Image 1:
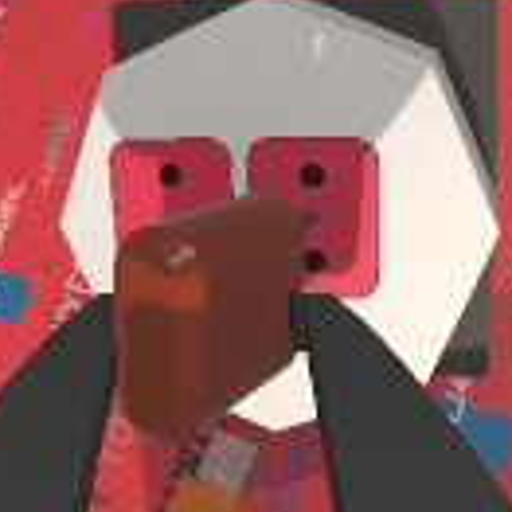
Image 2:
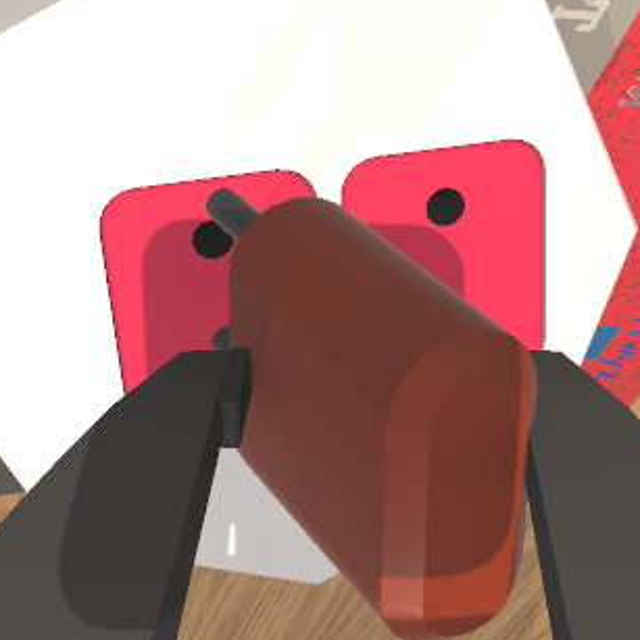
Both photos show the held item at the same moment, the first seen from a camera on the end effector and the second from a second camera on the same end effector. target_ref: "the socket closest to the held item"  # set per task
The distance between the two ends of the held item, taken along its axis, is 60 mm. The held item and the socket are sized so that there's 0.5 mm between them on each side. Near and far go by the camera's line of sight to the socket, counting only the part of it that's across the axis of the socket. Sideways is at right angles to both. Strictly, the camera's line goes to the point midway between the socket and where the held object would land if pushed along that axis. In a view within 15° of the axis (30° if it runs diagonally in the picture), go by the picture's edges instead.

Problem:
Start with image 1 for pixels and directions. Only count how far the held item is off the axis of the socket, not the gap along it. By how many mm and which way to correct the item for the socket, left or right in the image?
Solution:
3.8 mm left
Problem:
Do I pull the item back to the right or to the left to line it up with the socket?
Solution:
left
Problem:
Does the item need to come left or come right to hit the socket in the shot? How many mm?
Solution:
Left, 3.8 mm
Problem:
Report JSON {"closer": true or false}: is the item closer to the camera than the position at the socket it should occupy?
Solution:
{"closer": false}
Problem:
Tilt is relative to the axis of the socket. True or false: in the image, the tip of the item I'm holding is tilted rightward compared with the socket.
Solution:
True
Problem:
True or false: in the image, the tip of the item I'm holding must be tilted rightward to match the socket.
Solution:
False
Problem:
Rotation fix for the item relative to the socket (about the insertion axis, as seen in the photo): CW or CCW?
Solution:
CCW
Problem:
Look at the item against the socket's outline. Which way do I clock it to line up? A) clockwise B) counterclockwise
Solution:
B
